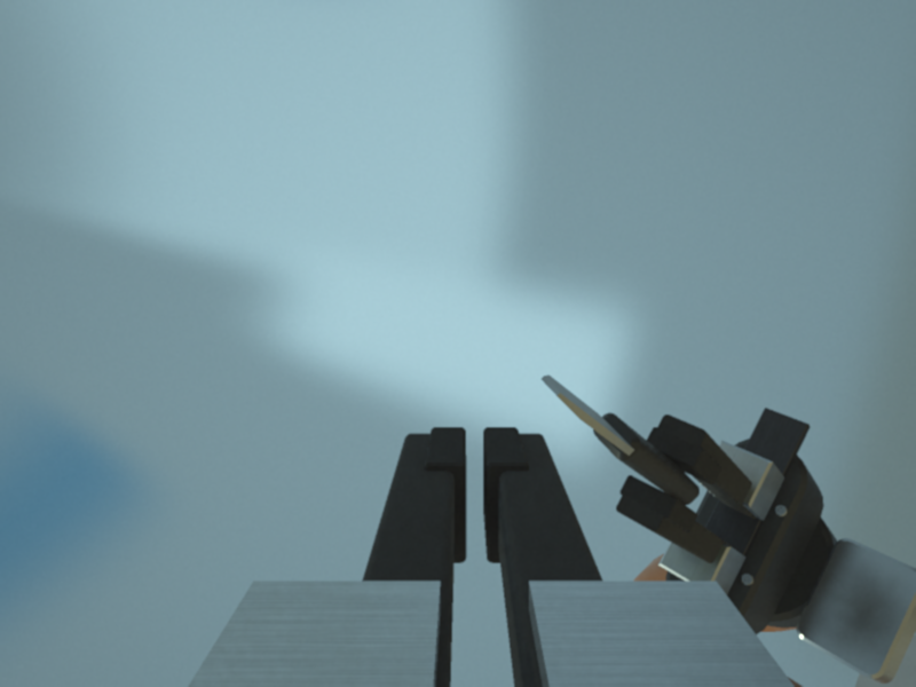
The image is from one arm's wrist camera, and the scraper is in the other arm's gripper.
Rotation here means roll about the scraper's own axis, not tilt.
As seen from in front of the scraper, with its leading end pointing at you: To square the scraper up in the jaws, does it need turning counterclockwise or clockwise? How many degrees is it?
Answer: 18.4 deg counterclockwise

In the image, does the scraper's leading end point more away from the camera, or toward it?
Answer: toward
